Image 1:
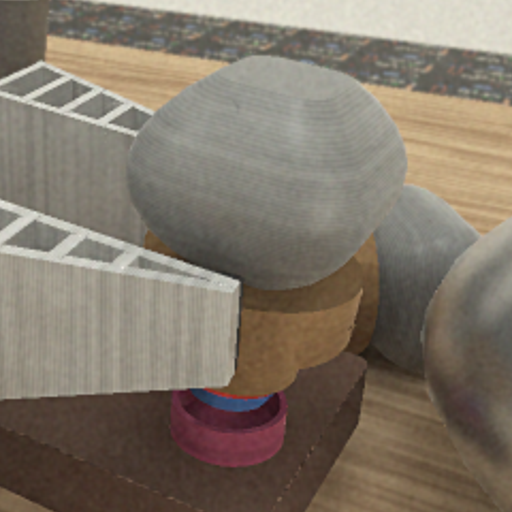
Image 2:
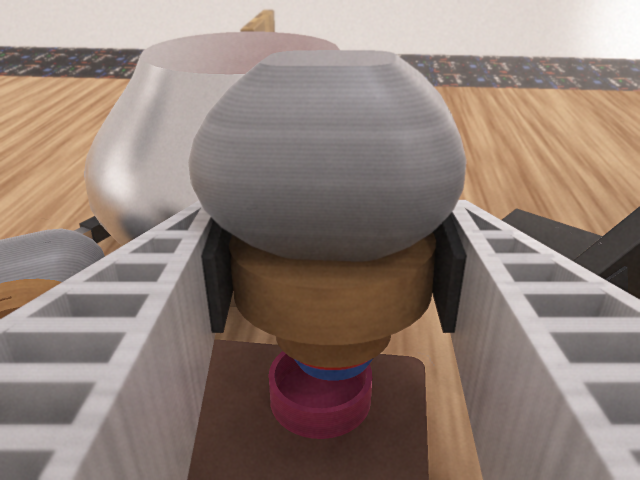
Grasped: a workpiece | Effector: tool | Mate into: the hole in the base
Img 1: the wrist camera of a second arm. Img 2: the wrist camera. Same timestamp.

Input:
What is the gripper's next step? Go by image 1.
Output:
Swing the workpiece's back end 5° left, pivoting on its lower end. Move the workpiece 0.5 mm right and 2.7 mm farther from the camera. Then guide it straight in.
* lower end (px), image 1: [227, 385]
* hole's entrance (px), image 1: [229, 397]
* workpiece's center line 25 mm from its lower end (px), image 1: [250, 270]
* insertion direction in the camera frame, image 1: [-0.02, 0.92, 0.40]
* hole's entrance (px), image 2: [320, 373]
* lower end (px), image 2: [333, 356]
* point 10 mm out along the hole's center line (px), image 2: [320, 337]
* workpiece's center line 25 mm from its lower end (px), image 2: [332, 250]
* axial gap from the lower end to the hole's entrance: 4.5 mm
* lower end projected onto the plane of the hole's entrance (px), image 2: [333, 372]
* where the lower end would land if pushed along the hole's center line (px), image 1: [225, 405]
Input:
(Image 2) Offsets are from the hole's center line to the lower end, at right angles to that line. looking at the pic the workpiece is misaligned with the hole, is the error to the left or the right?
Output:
to the right
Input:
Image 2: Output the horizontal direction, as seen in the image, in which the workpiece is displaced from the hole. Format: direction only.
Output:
right
